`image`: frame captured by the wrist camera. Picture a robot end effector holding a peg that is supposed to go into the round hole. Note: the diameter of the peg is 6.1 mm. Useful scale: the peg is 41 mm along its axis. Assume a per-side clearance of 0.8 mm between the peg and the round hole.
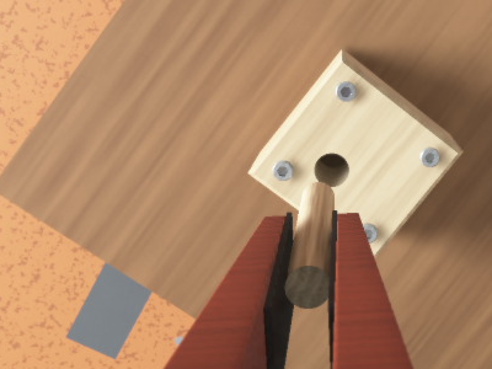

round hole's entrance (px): [331, 170]
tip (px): [318, 197]
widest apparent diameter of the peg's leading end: 33 px
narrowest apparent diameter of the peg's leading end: 31 px
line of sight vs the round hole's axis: 13 degrees
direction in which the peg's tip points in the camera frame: [-0.11, -0.20, 0.97]
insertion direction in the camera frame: [-0.10, -0.18, 0.98]
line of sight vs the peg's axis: 17 degrees
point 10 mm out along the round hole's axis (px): [330, 181]
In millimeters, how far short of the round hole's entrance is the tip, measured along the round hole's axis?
Unclear from nearly end-on: probably 10 to 27 mm. A look from the side would help.
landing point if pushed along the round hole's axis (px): [322, 169]
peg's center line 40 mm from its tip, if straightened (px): [306, 279]
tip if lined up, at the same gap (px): [329, 198]
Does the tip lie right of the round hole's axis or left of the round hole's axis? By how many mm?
left, 2.0 mm
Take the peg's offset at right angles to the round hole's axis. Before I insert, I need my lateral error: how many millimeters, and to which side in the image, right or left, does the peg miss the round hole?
2.0 mm, left
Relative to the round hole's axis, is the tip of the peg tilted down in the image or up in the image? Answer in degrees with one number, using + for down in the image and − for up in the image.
-1
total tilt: 1 degree
